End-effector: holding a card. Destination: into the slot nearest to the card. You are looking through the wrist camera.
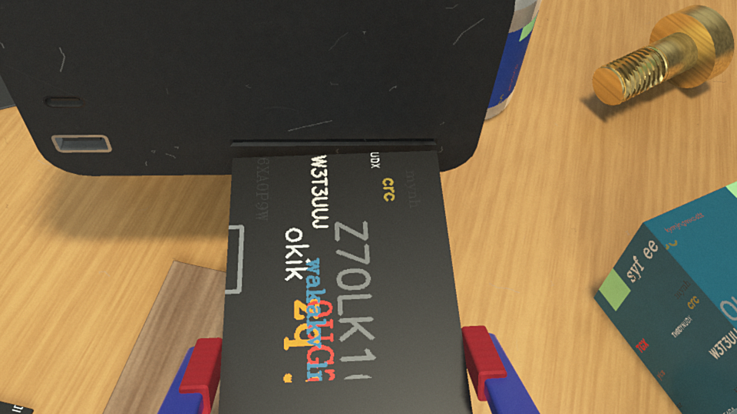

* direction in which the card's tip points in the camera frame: [-0.06, -0.85, 0.53]

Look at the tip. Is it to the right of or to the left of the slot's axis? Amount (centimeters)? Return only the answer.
0.00 cm

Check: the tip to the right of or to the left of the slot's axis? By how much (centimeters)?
0.00 cm
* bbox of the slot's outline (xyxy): [236, 140, 431, 144]

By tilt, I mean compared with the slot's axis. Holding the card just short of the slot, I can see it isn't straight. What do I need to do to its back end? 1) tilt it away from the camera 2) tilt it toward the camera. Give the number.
2
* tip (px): (335, 154)
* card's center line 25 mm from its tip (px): (338, 236)

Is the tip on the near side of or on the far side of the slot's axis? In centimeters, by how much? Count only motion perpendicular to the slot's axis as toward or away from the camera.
0.01 cm to the near side

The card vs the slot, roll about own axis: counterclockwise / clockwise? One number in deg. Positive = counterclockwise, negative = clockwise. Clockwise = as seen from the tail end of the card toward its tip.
+2

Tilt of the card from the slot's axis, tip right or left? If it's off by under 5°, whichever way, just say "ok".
ok
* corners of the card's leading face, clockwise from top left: (237, 157), (431, 150), (431, 152), (238, 159)
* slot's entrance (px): (334, 142)
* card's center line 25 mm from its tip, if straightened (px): (338, 232)
